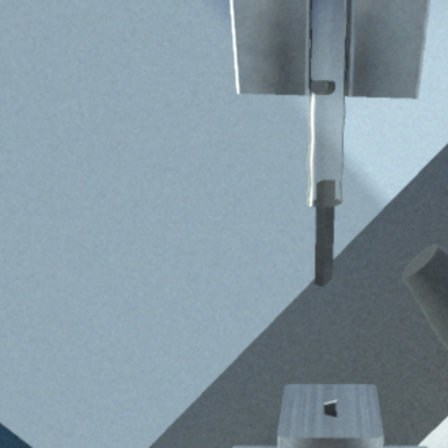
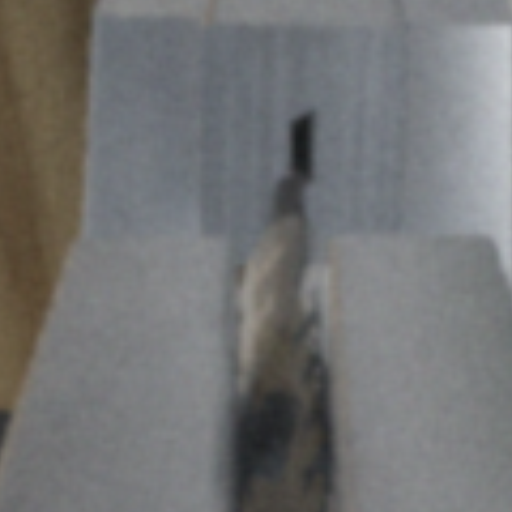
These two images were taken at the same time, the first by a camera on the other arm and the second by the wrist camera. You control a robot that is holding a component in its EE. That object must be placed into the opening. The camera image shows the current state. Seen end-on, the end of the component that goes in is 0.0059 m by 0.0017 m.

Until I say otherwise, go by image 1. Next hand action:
Turn the component 13.5 degrees anticlockwise, as seen from its back end. Shift the component 1.1 mm to the right and 3.8 mm nearer to the camera. Then push it straight in.

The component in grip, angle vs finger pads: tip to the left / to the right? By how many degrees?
0.0 degrees

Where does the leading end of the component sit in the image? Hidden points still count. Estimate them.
[323, 282]

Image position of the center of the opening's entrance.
[330, 408]

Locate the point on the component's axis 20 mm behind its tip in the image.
[326, 146]

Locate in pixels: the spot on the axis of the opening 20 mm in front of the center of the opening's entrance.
[330, 288]

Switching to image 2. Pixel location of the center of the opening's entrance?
[301, 148]

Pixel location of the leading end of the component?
[282, 205]

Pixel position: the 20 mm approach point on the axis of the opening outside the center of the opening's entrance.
[297, 255]

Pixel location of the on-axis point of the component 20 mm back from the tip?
[283, 336]

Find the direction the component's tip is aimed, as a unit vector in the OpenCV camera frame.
[0.00, -0.36, 0.93]

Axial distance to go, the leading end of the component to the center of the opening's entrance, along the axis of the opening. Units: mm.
20.0 mm

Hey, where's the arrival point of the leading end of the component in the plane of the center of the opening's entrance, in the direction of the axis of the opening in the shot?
[287, 103]

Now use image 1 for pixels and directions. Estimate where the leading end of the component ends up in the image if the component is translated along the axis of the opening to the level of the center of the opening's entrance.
[323, 399]

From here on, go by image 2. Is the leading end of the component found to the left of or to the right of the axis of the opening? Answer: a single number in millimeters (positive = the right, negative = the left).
-1.2
